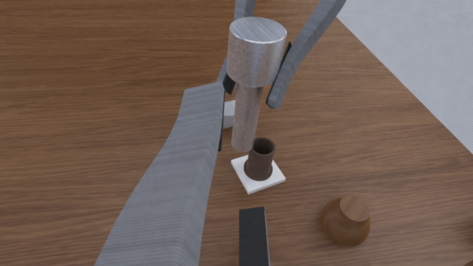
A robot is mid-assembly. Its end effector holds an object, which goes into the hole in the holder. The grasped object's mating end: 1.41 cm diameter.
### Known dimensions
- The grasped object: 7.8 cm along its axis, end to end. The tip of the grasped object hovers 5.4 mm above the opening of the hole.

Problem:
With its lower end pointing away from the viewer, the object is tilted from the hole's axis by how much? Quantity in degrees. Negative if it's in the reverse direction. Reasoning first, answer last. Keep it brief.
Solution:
If it were straight, the object would be seen about 42° from end-on
It's seen about 43° from end-on
Its top leans 43 - 42 = 1° away from the viewer, so its lower end points toward the viewer
So: -1
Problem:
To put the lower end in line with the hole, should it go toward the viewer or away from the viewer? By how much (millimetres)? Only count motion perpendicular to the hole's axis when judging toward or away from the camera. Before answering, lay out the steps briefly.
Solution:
Lower end at (242, 145), hole at (262, 146)
Gap along the axis ≈ 5.4 mm
Pushed straight in, it lands at (241, 151)
Its miss has a component of 8.6 px toward the viewer
Scale that way ≈ 1.11 px/mm
Offset = 8.6 / 1.11 = 7.7 mm
So: away, 7.7 mm
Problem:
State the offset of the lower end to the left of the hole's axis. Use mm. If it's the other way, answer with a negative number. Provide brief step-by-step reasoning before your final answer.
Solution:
Lower end at (242, 145), hole at (262, 146)
Gap along the axis ≈ 5.4 mm
Pushed straight in, it lands at (241, 151)
Its miss has a component of 20.4 px to the left
Scale that way ≈ 1.5 px/mm
Offset = 20.4 / 1.5 = 13.6 mm
So: 13.6
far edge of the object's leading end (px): (243, 139)
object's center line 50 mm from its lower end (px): (250, 80)
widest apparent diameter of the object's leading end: 17 px
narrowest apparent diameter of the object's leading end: 12 px
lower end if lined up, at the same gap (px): (264, 140)
